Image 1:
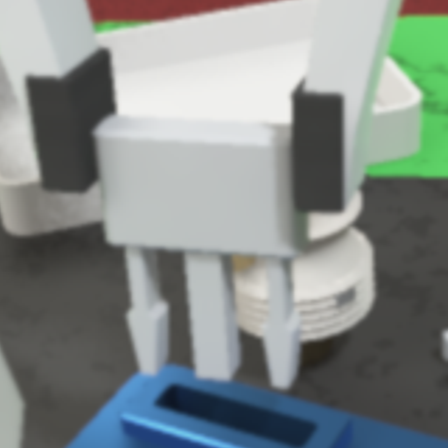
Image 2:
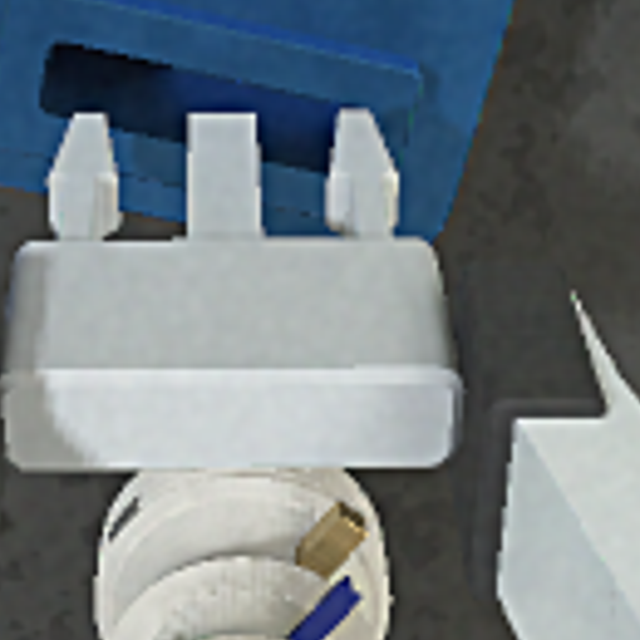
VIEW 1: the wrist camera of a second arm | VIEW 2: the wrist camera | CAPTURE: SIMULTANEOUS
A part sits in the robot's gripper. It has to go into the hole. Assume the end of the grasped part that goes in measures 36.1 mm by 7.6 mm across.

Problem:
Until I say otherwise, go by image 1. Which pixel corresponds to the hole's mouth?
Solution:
(234,414)
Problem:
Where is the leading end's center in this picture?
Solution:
(218,371)
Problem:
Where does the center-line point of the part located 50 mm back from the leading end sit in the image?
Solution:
(199,138)
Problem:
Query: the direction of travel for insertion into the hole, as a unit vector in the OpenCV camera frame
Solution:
[0.05, 0.73, 0.68]
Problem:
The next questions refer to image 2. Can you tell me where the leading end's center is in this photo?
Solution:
(222,142)
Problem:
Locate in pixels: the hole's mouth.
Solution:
(202,110)
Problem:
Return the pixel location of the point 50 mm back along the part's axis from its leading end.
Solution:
(228,411)
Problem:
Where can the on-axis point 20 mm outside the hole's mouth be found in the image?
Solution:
(199,167)
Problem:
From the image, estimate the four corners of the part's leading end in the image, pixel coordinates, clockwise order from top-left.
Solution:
(72,112), (371,110), (368,172), (75,174)
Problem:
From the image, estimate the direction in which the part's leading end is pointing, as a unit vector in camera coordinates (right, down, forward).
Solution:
[-0.02, -0.57, 0.82]
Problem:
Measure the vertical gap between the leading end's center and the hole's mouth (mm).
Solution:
11.4 mm
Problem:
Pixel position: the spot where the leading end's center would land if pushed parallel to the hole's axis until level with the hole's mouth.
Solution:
(222,111)
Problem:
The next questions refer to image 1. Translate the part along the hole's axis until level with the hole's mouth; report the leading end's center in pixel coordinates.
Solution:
(224,412)
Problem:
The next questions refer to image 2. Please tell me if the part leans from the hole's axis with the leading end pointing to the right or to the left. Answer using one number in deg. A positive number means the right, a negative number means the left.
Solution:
-1.2
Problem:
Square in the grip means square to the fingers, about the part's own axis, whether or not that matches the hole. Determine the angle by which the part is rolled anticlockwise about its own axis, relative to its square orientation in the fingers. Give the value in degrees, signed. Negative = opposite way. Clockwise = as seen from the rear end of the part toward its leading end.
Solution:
-0.1
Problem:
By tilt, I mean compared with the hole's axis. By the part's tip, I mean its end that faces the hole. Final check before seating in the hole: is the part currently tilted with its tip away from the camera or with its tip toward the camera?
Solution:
It is tilted with its tip 8.9° toward the camera.
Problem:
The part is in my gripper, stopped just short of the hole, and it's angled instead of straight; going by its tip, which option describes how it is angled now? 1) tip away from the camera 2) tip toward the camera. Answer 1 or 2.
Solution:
2
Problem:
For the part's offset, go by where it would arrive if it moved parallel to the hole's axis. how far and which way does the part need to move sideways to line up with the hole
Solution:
2.4 mm left
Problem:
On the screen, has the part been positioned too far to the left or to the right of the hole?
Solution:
It has been positioned too far to the right.
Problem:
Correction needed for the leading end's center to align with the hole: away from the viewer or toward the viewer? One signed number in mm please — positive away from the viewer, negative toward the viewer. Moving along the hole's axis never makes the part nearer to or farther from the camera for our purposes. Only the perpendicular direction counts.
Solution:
0.0
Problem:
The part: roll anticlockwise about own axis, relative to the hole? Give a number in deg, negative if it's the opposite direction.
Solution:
12.7
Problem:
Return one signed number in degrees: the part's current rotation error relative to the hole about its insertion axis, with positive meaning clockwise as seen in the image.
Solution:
-12.7
